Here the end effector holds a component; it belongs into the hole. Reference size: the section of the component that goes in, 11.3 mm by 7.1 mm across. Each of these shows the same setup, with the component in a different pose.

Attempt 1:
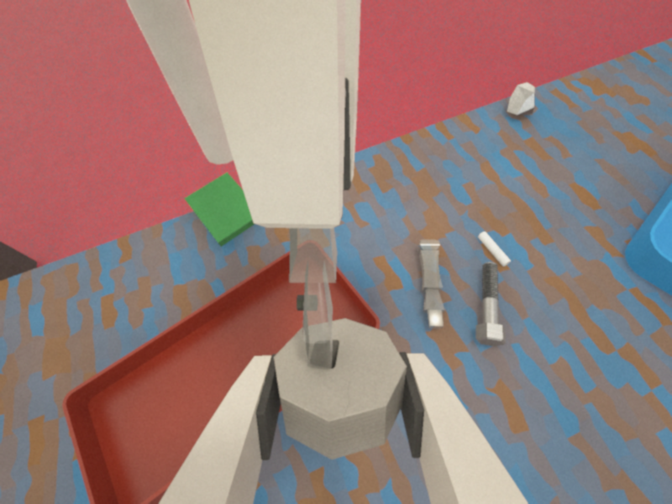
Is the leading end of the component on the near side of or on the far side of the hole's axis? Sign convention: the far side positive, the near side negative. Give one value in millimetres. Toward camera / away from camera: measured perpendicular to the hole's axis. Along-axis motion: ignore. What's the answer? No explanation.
-1.3
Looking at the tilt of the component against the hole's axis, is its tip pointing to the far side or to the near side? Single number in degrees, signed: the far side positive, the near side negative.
0.0
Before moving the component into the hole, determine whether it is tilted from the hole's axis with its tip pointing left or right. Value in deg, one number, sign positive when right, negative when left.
-1.0
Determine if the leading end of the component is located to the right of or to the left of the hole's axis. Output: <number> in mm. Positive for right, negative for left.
-1.4
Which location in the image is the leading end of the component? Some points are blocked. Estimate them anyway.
(320, 356)

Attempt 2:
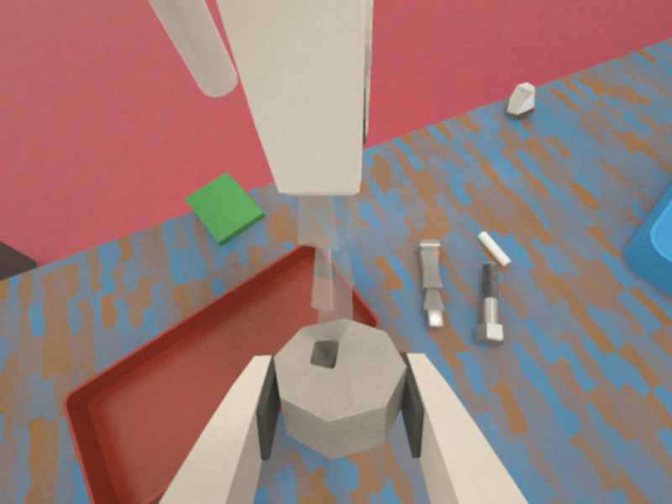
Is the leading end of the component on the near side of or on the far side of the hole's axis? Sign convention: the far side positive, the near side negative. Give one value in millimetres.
3.4
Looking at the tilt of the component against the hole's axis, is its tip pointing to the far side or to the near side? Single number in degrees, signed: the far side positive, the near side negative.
0.0
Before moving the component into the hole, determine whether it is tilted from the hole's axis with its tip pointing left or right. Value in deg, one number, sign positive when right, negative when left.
0.0
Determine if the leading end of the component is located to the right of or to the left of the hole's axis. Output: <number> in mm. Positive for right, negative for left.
3.7
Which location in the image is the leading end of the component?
(335, 327)

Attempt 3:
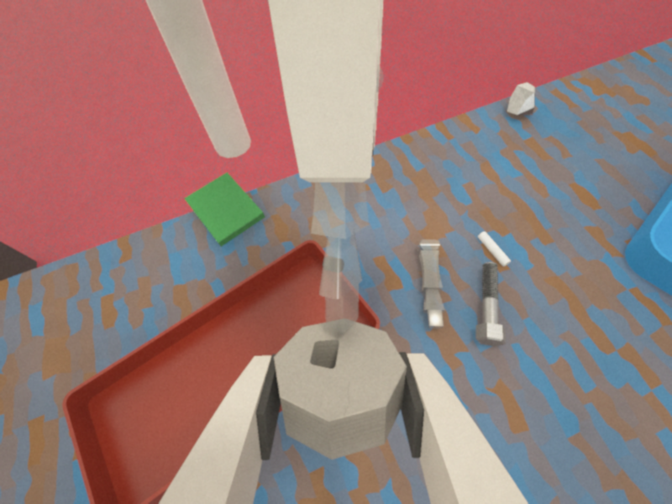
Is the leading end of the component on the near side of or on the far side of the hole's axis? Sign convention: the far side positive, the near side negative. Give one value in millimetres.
9.2
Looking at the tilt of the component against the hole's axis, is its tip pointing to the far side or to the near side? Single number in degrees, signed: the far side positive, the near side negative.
-8.4
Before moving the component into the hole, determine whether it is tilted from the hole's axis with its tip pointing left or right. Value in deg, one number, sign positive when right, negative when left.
-2.1
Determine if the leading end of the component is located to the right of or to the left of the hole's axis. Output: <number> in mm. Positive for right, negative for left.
5.7
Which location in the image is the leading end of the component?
(341, 322)

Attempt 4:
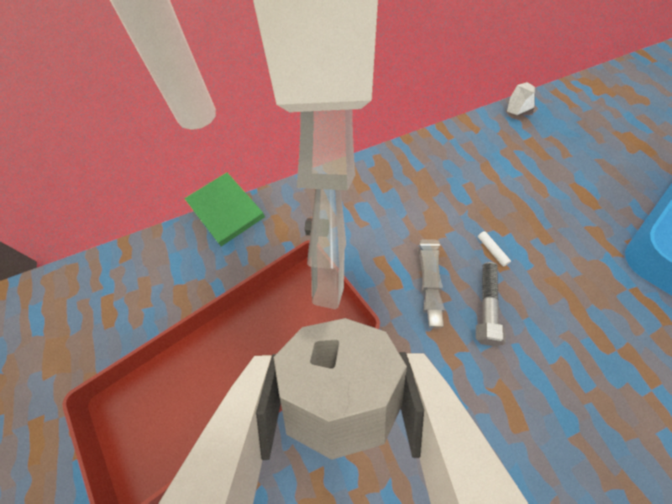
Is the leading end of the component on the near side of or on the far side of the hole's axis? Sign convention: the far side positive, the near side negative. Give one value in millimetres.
-1.9
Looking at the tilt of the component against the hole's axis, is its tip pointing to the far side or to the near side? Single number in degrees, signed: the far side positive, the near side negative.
-3.9
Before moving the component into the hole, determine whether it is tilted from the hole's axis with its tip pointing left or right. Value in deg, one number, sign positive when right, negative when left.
-3.1
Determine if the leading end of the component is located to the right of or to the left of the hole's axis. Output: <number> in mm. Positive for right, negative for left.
2.0
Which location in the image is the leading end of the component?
(327, 296)

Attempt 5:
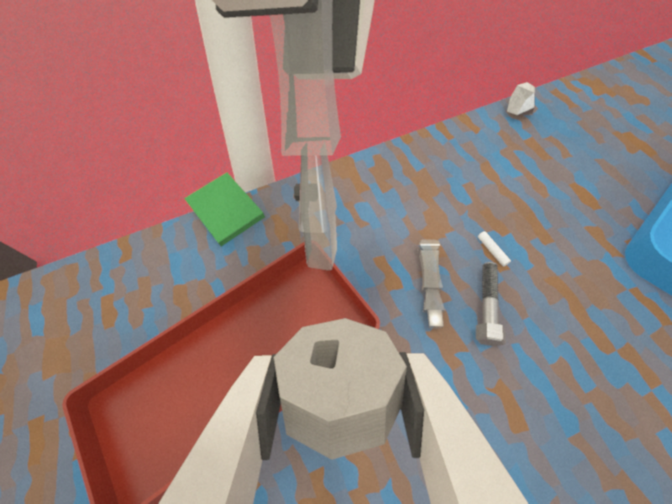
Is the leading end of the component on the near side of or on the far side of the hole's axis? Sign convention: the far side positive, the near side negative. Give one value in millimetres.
6.1
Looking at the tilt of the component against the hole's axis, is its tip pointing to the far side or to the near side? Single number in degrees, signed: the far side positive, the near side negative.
3.7
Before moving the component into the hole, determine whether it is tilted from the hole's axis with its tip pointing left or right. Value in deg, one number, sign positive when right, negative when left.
0.6
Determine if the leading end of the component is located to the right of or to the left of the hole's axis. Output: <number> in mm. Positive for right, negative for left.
1.2
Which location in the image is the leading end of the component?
(322, 258)

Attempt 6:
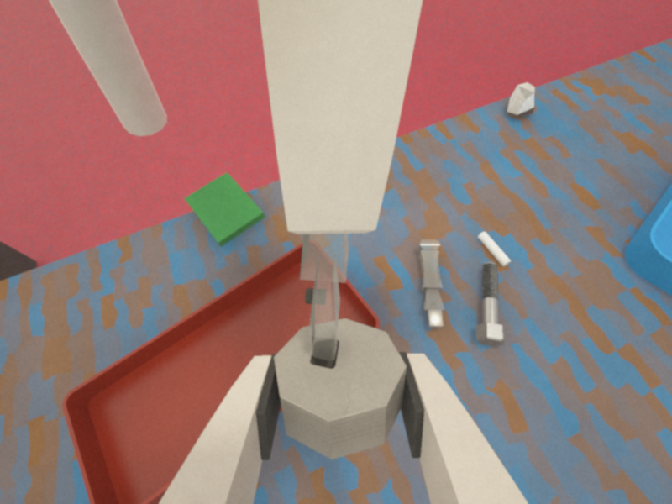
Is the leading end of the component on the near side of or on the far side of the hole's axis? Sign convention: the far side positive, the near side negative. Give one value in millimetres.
2.0
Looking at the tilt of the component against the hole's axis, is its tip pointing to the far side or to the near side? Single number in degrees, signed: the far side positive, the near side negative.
5.2
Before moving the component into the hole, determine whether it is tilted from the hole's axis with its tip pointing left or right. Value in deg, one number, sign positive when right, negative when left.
-3.3
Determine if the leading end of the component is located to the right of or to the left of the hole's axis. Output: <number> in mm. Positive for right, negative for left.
0.1
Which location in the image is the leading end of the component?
(324, 346)

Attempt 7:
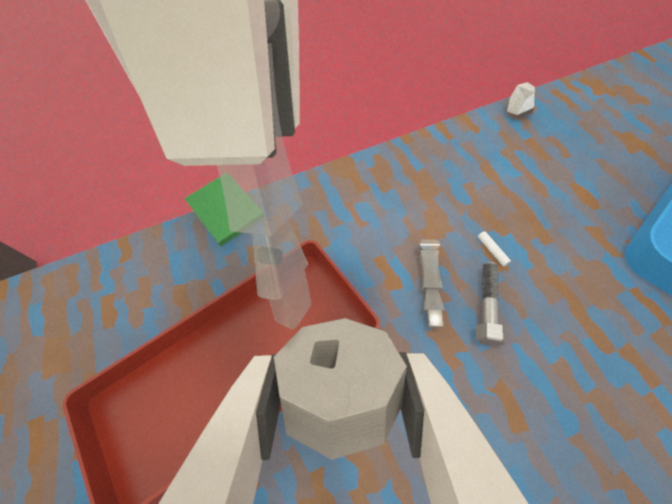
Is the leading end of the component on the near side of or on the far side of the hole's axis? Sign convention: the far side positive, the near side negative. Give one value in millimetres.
2.0
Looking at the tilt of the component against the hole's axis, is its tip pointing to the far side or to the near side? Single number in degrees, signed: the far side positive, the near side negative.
4.3
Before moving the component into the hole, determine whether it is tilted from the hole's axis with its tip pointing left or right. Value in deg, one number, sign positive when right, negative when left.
5.5
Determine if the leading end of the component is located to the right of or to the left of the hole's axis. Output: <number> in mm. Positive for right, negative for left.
-8.1
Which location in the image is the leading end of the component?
(293, 313)
